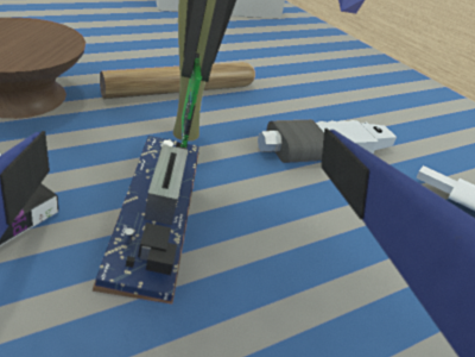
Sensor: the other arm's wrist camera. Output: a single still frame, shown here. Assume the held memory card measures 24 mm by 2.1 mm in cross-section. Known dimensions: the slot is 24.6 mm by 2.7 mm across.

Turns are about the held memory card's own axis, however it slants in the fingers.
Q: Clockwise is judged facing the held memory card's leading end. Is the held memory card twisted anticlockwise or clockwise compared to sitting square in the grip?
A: clockwise
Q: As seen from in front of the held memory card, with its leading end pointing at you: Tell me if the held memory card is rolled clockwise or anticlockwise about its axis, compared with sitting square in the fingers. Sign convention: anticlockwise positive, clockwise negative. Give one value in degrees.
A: -7
